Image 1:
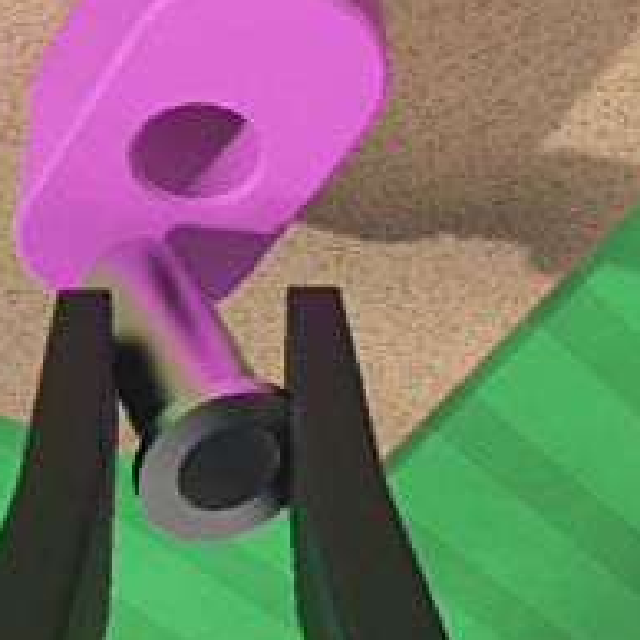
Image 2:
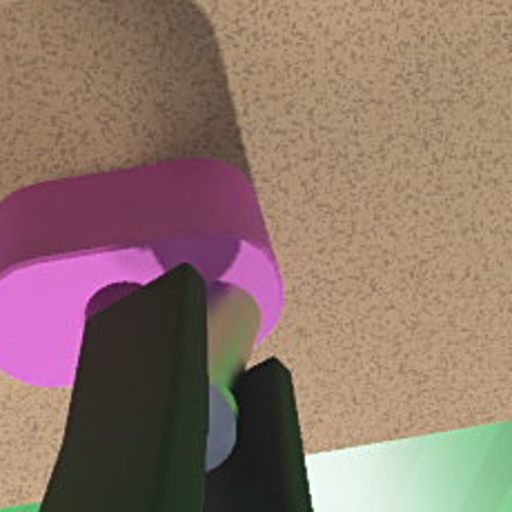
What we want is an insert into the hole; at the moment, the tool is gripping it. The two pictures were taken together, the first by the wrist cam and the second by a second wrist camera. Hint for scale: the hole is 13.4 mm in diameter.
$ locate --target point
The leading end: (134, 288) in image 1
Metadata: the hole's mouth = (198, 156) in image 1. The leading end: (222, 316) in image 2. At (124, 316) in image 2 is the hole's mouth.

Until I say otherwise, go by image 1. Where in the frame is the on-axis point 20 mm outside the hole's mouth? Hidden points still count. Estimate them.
(200, 295)
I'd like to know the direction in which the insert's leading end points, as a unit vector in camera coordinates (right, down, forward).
[-0.33, -0.50, 0.80]
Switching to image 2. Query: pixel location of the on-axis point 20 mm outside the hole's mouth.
(131, 394)
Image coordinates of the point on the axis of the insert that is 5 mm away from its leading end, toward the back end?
(215, 331)
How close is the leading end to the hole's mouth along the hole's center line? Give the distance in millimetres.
5.4 mm
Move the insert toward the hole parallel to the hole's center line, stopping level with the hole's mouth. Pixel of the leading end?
(218, 297)
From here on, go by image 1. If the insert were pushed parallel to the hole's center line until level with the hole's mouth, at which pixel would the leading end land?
(135, 253)
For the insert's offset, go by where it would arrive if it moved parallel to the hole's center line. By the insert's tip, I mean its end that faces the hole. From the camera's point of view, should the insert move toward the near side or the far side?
Toward the near side.
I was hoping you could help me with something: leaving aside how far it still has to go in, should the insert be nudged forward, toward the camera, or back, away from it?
forward
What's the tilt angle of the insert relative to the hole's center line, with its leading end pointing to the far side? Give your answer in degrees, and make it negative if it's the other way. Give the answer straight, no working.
12
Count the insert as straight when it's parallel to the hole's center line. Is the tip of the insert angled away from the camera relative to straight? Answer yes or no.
yes
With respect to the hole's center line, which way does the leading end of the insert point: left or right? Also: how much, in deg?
18 degrees left
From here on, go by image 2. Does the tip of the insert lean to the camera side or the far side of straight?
It leans to the far side, by 10°.
